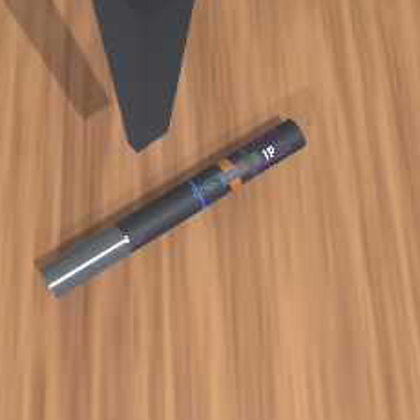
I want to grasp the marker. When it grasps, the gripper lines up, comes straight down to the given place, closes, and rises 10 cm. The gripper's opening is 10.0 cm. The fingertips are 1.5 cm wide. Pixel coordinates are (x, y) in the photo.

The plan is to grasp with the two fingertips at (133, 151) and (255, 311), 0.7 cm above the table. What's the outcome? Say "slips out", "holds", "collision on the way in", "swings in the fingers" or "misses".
holds
